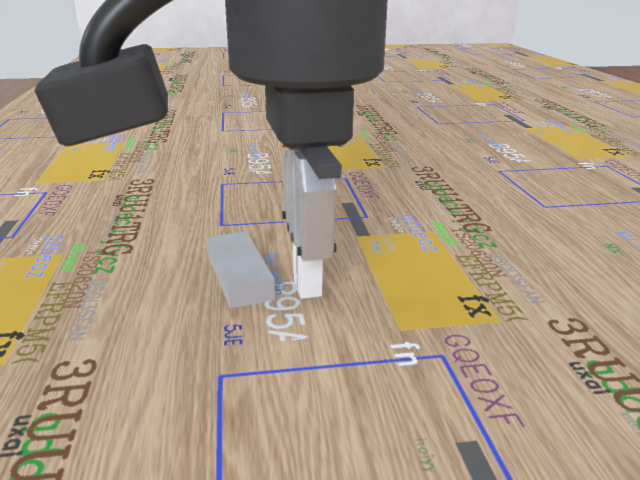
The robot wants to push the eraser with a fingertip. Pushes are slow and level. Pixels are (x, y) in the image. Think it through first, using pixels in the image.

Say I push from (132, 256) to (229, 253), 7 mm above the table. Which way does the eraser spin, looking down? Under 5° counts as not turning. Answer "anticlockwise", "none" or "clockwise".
Center of mass: (238, 266)
Looking along the push, its line passes 15 mm left of the center of mass.
Pushing on the left turns it clockwise.
Answer: clockwise
